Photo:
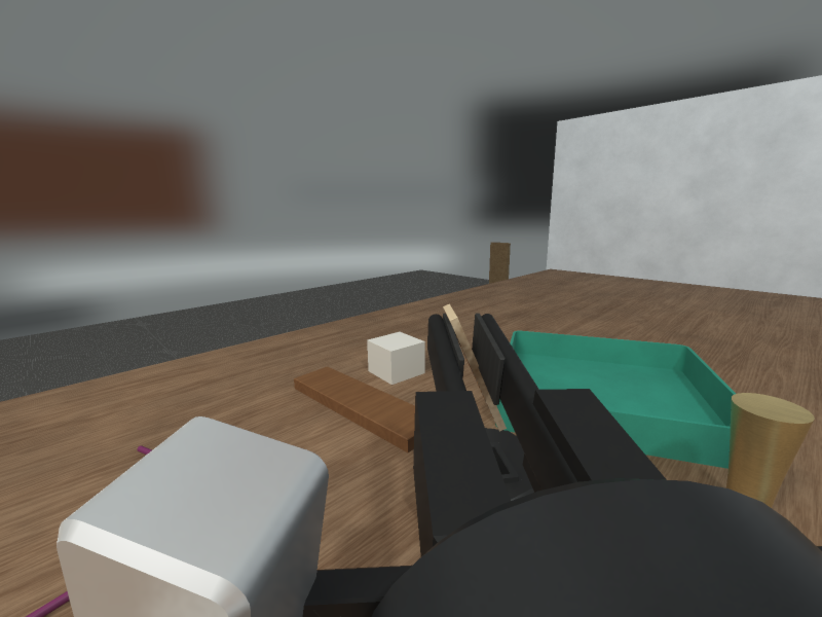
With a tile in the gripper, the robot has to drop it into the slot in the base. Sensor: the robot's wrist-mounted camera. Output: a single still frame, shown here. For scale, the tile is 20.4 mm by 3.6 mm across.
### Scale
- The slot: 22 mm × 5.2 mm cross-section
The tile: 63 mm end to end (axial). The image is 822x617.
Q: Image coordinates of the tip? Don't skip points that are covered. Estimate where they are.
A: [497, 418]
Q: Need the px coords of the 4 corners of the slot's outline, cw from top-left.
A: [484, 446], [494, 446], [510, 473], [499, 474]
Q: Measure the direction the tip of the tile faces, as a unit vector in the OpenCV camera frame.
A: [0.41, 0.86, 0.30]
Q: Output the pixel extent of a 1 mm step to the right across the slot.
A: 2.0
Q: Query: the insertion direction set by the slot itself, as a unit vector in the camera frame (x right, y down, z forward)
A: [0.01, 0.97, 0.25]
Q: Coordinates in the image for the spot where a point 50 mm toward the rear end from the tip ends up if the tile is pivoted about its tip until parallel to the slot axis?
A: [501, 323]
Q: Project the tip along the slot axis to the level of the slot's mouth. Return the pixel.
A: [495, 454]
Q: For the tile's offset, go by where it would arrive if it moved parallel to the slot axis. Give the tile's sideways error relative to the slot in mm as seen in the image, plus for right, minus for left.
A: -0.8 mm
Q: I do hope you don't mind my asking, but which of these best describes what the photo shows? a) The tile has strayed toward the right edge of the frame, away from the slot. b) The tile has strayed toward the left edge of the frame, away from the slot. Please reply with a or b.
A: b
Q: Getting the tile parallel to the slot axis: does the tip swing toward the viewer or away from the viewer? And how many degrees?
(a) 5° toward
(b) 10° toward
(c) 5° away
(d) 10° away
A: b
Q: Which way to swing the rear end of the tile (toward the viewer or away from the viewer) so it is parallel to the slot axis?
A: away
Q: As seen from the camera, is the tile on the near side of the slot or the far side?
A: far
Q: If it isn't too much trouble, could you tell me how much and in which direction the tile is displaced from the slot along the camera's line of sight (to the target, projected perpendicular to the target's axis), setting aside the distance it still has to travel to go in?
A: 3.8 mm away from the camera
